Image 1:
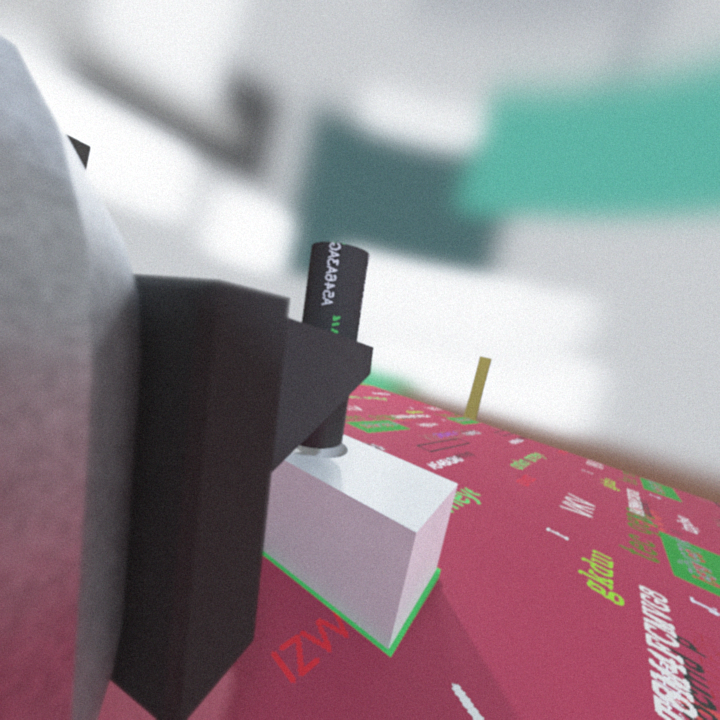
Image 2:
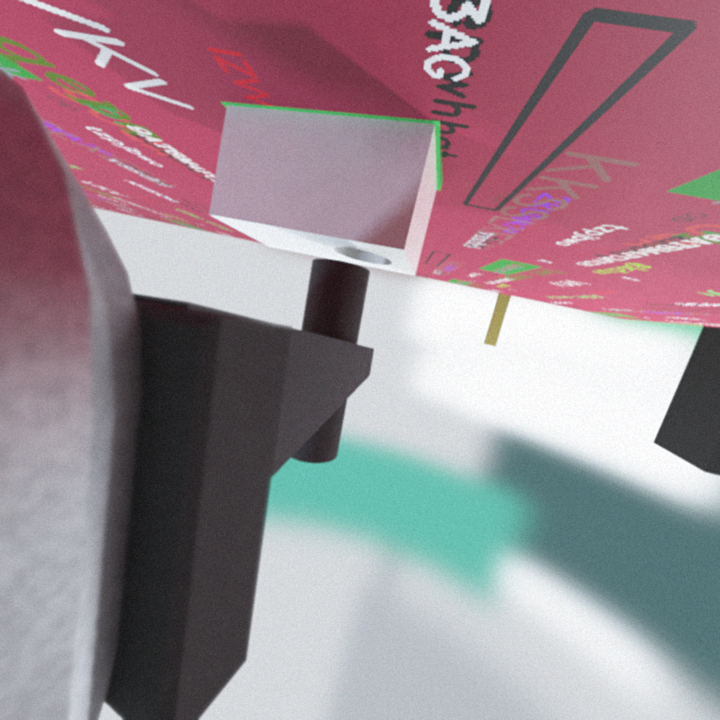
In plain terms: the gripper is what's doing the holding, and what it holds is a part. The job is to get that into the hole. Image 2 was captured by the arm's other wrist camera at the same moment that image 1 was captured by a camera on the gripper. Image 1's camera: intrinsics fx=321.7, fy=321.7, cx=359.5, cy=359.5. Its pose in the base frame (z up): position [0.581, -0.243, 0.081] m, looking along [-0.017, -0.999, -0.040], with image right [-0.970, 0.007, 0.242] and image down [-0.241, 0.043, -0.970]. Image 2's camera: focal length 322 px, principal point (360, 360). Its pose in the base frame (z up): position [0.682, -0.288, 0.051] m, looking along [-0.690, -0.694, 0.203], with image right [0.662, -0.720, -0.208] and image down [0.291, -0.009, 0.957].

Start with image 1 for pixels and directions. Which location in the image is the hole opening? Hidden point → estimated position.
(320, 445)

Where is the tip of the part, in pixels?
(314, 438)

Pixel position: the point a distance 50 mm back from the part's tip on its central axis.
(333, 306)

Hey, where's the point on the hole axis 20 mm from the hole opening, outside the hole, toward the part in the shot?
(330, 398)

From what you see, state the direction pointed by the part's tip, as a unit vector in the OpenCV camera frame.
[-0.15, 0.99, 0.09]

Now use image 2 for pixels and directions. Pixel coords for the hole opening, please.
(362, 256)

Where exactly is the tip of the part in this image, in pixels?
(341, 265)

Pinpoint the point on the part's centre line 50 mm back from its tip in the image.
(318, 400)

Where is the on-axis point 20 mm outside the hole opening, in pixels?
(351, 307)

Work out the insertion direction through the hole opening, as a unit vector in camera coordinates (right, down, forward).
[0.23, -0.97, -0.13]

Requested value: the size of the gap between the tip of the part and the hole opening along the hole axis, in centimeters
0.7 cm

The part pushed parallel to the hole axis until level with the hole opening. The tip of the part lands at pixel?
(345, 247)

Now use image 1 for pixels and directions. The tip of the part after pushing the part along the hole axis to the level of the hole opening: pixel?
(311, 454)

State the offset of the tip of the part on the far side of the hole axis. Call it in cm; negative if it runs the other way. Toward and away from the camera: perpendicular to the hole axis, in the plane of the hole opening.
-1.1

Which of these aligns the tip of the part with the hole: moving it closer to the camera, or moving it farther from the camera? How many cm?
Farther, 1.1 cm

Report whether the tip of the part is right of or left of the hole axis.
Left

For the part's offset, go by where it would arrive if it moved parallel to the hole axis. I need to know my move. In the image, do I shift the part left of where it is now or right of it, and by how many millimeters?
Right of it, 3 mm

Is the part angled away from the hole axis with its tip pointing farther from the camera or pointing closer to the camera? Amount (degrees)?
Closer, 1 degree

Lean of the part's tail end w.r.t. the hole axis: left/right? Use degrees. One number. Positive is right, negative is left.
-3

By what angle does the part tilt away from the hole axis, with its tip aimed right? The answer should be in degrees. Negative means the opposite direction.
3
